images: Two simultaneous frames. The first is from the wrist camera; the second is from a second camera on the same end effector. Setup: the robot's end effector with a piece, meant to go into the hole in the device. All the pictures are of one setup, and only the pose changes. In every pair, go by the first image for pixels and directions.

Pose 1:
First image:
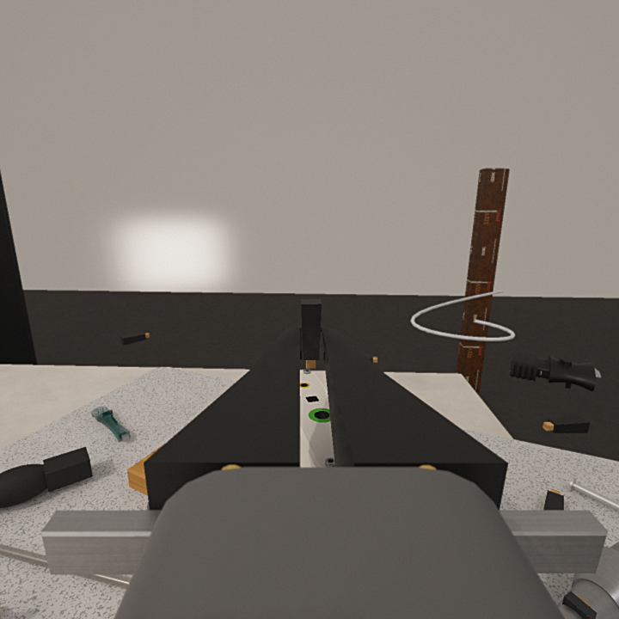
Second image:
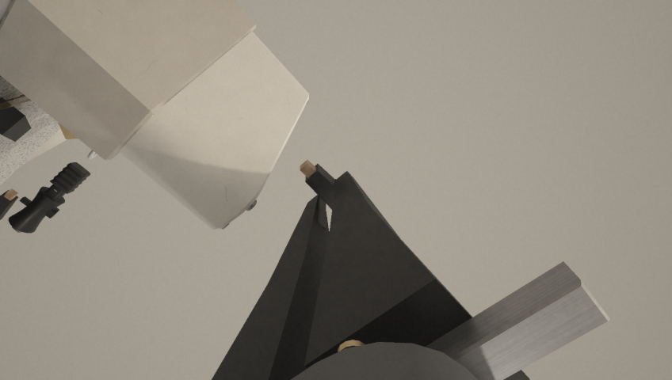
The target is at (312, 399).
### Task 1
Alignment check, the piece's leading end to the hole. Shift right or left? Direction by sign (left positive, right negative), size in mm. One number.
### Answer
-0.9
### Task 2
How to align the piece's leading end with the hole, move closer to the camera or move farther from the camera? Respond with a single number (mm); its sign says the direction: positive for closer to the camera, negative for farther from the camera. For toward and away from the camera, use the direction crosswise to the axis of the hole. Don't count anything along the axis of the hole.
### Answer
2.5
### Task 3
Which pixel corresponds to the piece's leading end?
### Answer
(310, 366)

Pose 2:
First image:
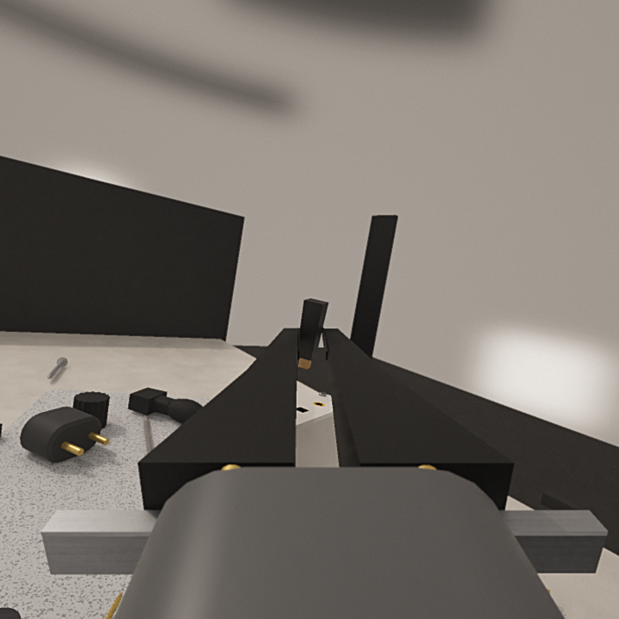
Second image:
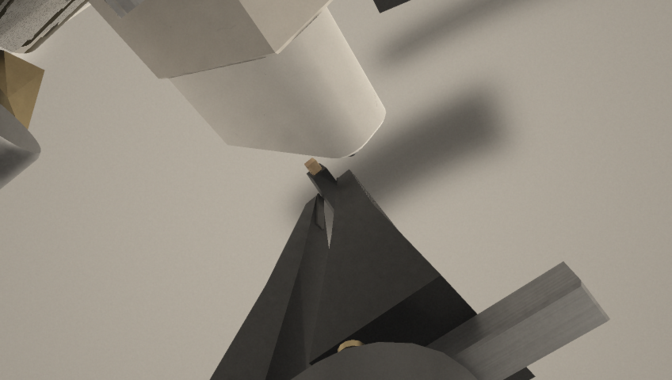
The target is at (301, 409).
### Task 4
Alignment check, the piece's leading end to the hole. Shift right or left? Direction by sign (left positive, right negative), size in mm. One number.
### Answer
-2.2
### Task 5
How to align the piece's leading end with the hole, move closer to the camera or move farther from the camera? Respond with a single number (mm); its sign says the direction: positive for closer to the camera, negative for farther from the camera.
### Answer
2.2
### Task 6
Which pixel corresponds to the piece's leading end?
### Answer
(304, 366)

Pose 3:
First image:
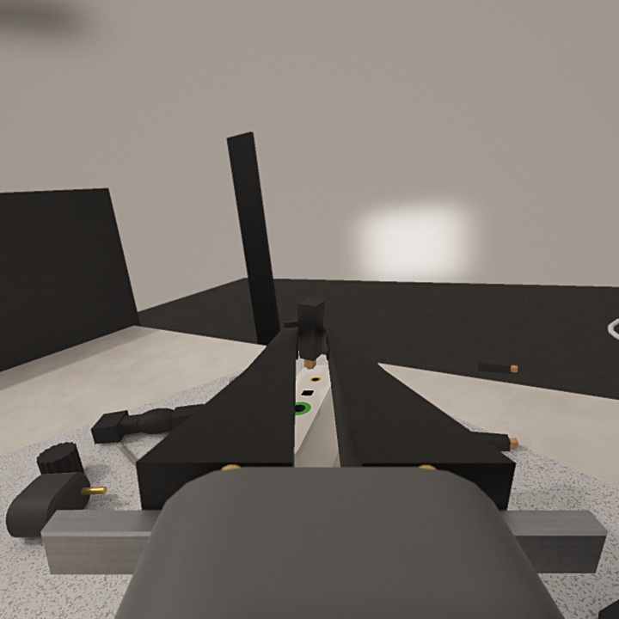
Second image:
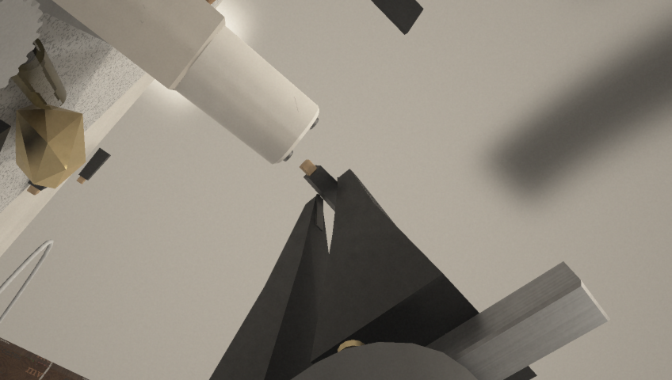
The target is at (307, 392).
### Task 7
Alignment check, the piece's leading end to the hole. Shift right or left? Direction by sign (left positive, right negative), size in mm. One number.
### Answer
2.9
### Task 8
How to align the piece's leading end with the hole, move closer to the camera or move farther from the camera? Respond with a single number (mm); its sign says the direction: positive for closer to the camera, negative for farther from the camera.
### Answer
-5.3
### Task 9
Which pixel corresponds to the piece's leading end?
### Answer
(310, 366)

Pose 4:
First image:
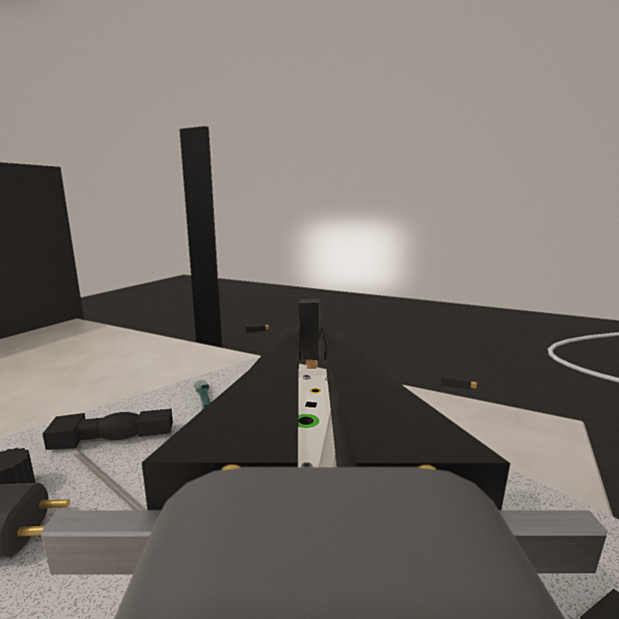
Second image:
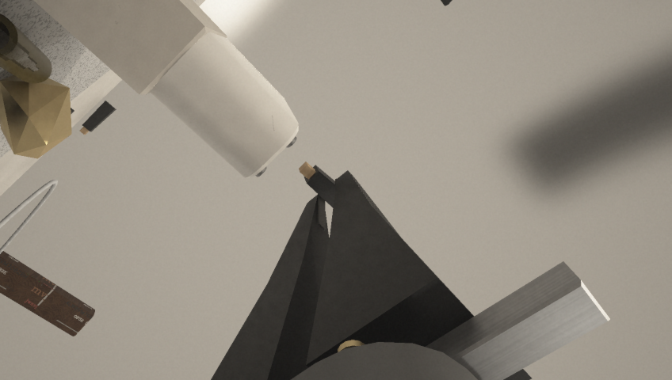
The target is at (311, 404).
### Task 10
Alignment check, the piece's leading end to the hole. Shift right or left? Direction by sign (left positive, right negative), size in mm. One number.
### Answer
0.4
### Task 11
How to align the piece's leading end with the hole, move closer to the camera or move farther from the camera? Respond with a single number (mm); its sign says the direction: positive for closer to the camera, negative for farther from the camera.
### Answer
-2.9
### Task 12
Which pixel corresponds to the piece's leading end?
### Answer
(312, 367)
